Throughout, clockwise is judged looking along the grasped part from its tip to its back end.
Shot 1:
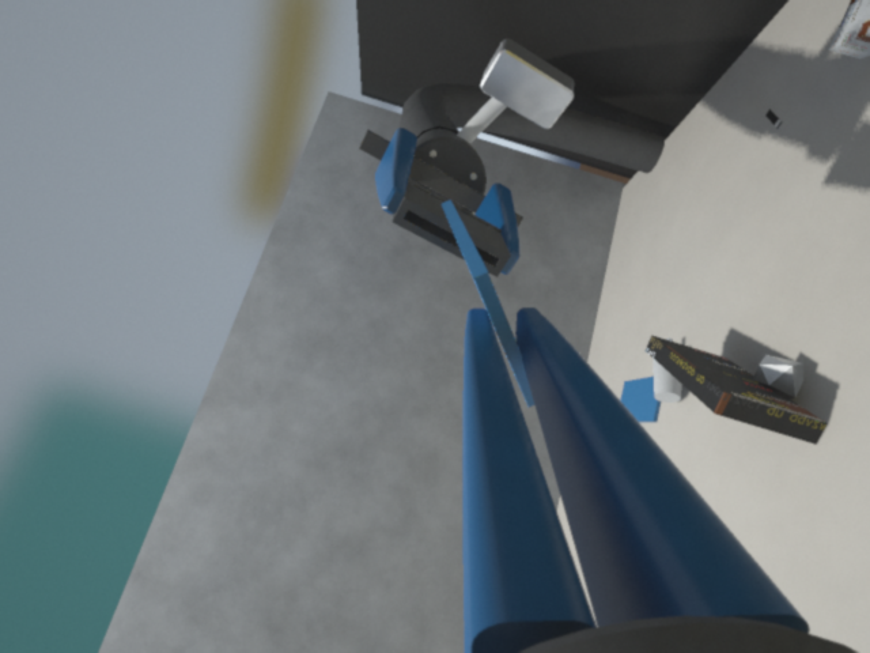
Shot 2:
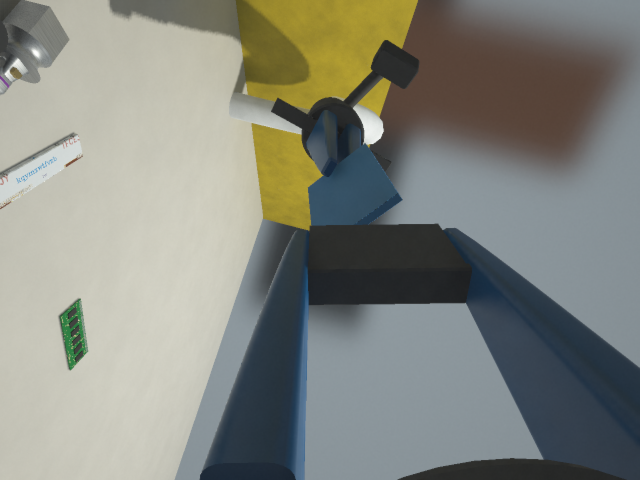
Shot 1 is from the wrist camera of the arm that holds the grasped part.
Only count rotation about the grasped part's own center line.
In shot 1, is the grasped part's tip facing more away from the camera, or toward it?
Away
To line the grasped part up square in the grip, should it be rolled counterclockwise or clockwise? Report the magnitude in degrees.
Counterclockwise, 23 degrees
